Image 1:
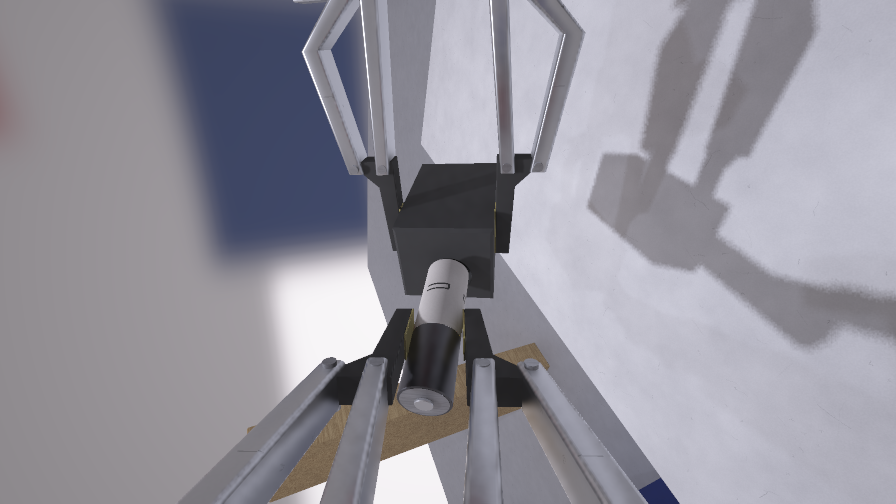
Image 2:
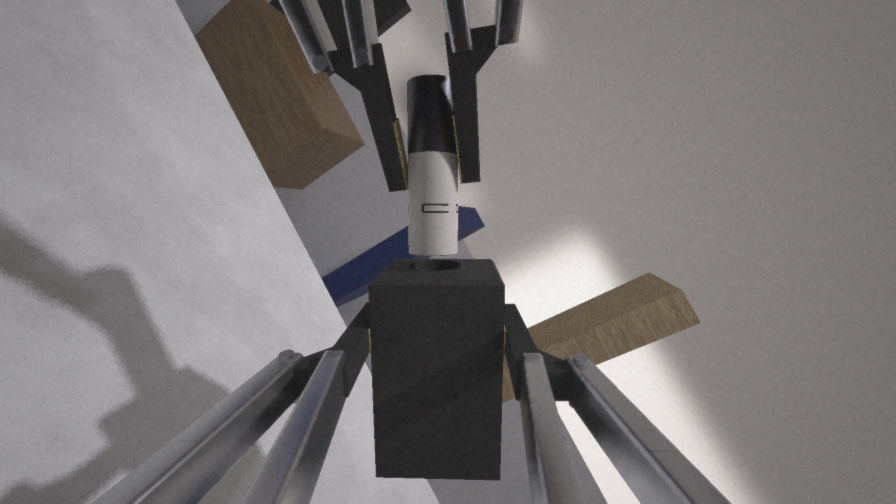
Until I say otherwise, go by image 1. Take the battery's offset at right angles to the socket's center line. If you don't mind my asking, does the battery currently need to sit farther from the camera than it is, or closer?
farther
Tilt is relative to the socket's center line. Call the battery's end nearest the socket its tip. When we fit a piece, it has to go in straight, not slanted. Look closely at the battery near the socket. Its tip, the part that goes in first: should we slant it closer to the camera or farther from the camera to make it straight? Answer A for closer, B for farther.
B
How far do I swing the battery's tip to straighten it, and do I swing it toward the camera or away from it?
3°, away from the camera
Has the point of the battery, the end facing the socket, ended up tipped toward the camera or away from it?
Toward the camera
